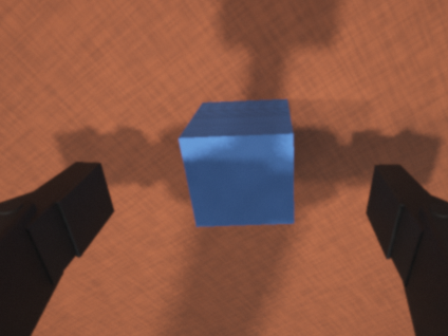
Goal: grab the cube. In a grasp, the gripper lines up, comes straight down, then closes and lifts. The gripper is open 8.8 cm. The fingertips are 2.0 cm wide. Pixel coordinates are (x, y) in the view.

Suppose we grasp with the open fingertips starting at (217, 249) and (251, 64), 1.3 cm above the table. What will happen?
It's held firmly, and lifts cleanly.
